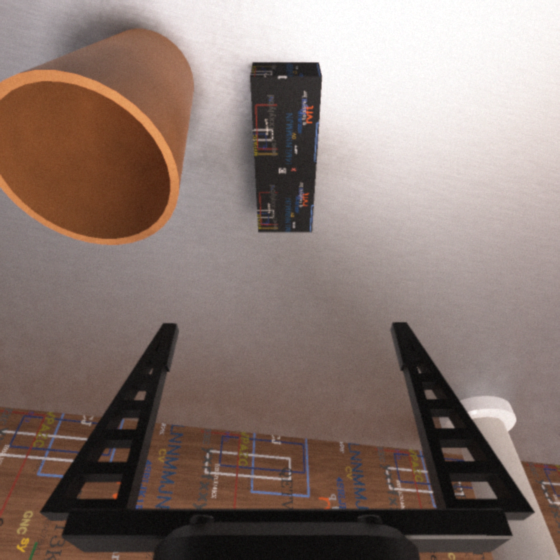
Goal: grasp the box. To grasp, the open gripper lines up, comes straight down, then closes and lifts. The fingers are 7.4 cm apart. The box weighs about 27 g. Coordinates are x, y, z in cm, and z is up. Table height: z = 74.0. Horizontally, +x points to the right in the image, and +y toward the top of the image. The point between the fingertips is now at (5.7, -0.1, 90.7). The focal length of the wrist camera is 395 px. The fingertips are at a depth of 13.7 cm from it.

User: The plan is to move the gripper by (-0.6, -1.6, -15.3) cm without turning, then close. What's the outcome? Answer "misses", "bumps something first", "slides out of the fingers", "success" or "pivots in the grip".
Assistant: success

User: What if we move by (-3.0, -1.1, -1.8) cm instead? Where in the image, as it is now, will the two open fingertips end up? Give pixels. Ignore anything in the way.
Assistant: (116, 307) and (301, 306)

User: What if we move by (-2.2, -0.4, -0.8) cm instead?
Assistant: (126, 316) and (325, 315)

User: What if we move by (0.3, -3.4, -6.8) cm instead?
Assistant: (218, 267) and (358, 267)

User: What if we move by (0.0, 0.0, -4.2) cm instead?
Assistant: (196, 249) and (371, 247)

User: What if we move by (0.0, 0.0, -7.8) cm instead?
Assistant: (208, 202) and (359, 201)

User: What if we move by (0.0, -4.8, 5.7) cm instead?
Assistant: (171, 553) and (397, 553)
